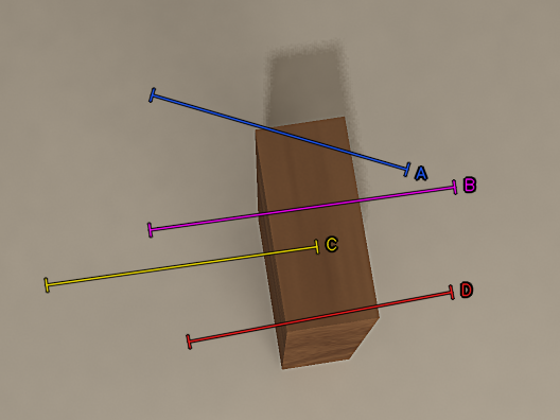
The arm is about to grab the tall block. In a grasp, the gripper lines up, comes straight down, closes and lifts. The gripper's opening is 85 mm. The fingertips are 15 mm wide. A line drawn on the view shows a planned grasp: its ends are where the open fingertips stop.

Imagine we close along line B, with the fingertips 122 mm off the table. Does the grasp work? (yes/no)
no
